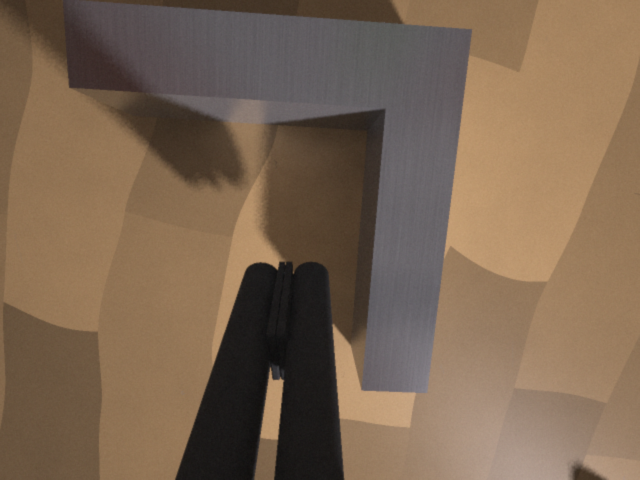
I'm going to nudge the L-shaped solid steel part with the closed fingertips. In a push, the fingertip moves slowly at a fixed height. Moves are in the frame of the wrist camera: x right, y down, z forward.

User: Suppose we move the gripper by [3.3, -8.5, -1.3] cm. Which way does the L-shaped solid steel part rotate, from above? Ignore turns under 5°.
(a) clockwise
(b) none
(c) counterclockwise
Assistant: b
